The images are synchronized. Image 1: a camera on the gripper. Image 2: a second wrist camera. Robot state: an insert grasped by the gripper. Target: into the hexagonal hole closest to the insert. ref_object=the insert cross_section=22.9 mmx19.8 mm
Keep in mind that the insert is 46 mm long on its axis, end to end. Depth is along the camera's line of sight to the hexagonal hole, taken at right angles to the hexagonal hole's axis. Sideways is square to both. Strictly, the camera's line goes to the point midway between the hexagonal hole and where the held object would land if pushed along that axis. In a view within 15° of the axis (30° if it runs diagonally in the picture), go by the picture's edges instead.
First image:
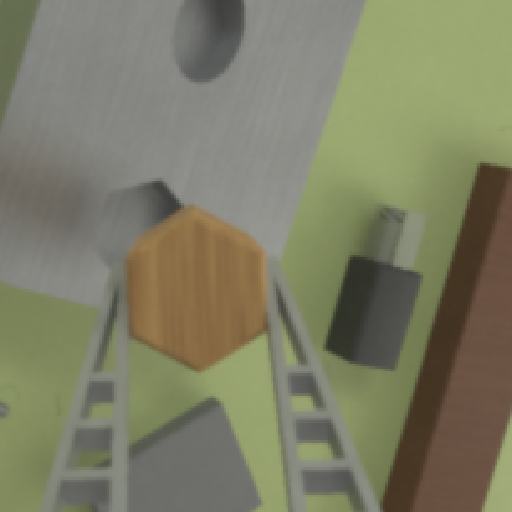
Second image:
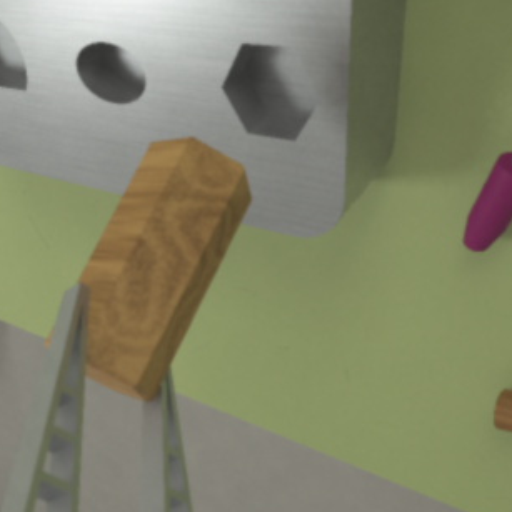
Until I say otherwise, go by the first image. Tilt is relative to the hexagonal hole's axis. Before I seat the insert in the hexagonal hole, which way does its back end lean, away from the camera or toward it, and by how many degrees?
Toward the camera, by 26 degrees.

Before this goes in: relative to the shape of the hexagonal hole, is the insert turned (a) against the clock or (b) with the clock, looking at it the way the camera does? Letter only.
a

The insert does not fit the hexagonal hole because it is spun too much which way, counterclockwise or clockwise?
counterclockwise

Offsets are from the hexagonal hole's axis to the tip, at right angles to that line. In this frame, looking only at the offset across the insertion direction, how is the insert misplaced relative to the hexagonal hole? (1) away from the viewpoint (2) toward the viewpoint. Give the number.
2

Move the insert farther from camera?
Yes

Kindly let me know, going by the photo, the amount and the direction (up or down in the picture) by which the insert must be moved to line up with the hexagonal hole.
Up, 1.6 mm

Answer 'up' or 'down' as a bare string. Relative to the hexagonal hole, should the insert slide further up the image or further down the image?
up

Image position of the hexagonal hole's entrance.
[143, 233]

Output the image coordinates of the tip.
[193, 265]

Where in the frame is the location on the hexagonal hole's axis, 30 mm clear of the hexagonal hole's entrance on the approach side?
[208, 262]

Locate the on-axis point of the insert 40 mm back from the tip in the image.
[196, 289]

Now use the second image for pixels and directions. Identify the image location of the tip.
[203, 167]

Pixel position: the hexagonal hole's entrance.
[269, 93]

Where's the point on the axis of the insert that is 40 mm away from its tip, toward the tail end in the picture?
[111, 347]

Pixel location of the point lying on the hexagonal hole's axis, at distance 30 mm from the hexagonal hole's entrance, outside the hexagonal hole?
[192, 160]

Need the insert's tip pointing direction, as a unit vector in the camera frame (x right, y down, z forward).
[0.45, -0.88, 0.16]

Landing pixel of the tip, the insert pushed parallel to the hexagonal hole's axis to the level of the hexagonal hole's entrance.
[274, 103]

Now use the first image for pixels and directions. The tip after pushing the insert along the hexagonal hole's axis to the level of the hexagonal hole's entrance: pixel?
[132, 236]
